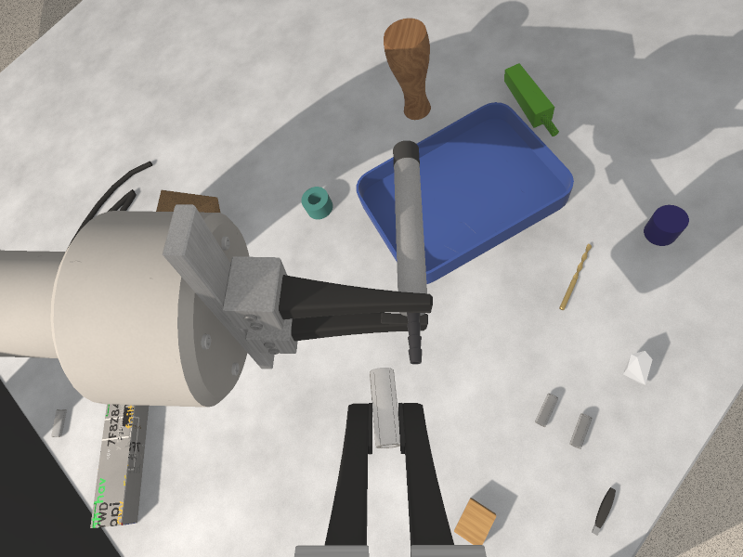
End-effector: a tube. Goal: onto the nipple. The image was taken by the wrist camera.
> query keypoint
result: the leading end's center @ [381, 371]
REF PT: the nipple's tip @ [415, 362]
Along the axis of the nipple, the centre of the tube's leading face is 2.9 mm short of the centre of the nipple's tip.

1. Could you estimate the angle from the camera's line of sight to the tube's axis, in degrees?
73.2
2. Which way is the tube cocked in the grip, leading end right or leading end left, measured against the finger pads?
left
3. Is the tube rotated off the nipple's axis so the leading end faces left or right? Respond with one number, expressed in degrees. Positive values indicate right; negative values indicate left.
-4.6
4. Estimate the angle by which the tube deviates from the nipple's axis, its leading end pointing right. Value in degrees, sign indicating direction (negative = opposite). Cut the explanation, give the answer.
-4.6
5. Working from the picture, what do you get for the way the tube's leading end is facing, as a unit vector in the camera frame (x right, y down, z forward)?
[-0.08, -0.88, 0.47]
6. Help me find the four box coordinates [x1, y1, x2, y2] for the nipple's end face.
[410, 361, 421, 364]
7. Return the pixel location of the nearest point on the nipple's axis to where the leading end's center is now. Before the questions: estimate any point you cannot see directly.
[416, 370]
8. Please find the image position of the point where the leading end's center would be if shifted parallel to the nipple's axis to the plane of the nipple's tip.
[381, 363]
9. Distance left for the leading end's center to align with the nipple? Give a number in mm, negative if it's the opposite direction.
-12.2
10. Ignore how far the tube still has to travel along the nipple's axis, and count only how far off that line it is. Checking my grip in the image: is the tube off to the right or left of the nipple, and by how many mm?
Left, 12.2 mm
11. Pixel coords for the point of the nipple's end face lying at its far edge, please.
[415, 364]
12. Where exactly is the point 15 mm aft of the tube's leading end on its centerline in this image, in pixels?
[385, 414]
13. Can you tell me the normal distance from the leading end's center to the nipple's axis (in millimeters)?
12.2
